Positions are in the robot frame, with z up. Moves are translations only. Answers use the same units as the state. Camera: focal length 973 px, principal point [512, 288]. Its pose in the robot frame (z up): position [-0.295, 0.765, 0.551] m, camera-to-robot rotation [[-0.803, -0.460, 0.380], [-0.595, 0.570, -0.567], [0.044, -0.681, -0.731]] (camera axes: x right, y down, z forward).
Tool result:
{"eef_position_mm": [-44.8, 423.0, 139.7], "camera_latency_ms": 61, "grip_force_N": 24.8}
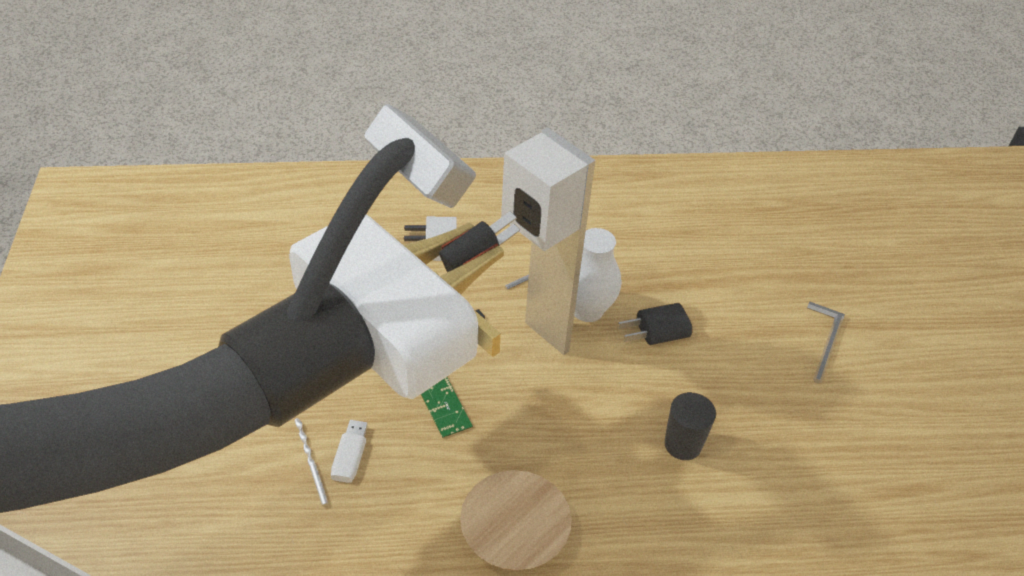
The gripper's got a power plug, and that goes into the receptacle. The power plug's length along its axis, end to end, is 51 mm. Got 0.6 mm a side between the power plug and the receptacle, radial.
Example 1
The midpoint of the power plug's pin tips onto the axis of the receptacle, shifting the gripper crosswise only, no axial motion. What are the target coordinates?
[-45.6, 423.2, 141.8]
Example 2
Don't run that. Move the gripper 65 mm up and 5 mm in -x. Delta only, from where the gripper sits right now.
[-5.0, 0.0, 65.0]
